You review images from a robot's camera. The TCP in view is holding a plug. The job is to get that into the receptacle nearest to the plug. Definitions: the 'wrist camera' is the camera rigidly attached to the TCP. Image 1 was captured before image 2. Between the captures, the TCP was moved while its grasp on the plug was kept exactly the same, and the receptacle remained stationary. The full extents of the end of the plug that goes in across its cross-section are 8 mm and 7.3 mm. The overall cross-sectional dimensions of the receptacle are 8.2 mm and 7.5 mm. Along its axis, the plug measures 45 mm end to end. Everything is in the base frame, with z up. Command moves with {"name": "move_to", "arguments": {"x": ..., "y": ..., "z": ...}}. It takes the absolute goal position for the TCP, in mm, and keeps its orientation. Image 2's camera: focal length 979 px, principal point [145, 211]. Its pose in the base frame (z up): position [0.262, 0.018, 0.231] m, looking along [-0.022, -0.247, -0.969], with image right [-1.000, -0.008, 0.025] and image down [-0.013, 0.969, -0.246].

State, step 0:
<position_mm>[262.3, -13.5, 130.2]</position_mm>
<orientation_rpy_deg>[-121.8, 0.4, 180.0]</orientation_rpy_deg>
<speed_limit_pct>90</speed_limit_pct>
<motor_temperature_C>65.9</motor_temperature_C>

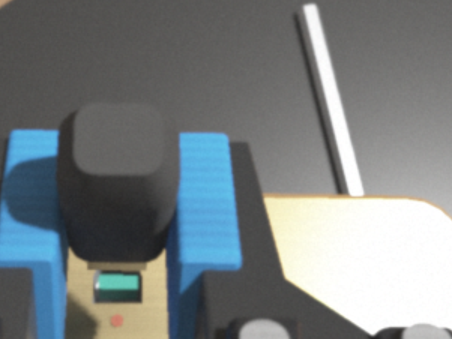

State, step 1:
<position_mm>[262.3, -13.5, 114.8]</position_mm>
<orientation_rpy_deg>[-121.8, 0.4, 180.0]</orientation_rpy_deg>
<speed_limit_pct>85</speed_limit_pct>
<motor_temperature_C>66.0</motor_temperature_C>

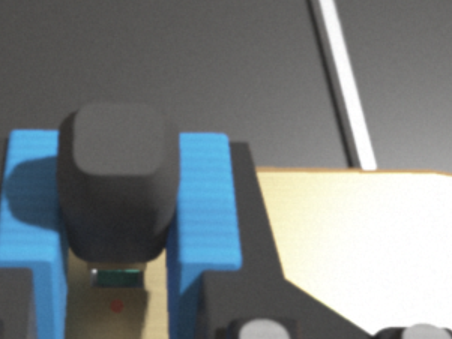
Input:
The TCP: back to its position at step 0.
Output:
{"name": "move_to", "arguments": {"x": 262.3, "y": -13.5, "z": 130.2}}
